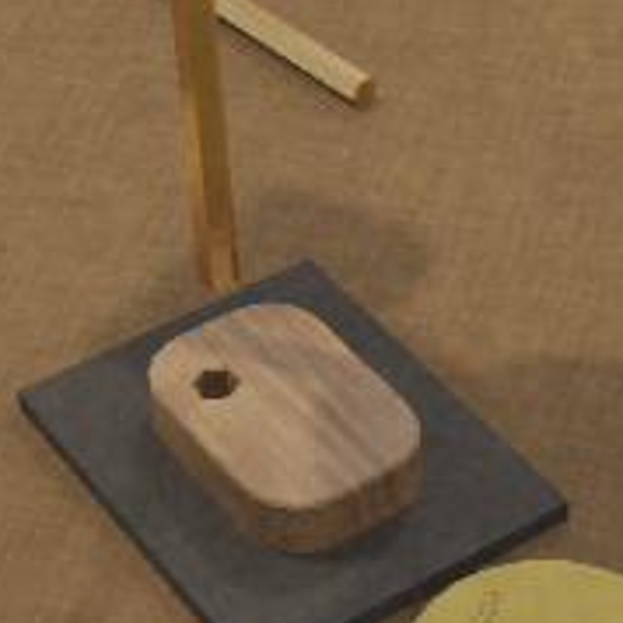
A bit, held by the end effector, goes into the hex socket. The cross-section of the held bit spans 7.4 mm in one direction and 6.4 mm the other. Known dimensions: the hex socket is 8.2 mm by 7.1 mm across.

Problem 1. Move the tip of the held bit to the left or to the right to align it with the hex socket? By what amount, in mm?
left, 2 mm

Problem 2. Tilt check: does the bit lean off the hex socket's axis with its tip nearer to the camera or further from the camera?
nearer

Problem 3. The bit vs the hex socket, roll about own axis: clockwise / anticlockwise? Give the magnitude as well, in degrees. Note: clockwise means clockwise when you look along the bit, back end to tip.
Unclear from this view: somewhere between 1 deg anticlockwise and 30 deg anticlockwise. I'd look again from closer, or from another side.

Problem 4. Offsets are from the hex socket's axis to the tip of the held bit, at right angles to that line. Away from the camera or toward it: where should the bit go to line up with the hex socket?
Toward it

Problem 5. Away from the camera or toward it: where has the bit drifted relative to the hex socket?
Away from it

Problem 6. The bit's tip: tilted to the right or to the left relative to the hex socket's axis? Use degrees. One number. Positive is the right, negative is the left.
+1

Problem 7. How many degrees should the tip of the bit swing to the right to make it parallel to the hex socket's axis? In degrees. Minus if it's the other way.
-1

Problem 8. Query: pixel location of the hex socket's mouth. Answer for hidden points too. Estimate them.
(216, 382)

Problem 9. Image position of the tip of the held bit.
(219, 280)

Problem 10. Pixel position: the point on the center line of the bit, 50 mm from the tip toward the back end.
(196, 34)

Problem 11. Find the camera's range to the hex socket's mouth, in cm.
42.3 cm

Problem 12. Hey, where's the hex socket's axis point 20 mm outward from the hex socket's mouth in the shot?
(209, 295)

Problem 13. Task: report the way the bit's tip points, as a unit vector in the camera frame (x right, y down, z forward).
[0.05, 0.85, 0.52]

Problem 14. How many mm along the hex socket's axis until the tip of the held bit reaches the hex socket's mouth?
13 mm

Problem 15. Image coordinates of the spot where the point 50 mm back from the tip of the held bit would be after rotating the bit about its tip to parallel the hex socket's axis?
(202, 45)

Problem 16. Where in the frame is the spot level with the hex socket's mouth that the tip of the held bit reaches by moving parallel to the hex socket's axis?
(222, 334)
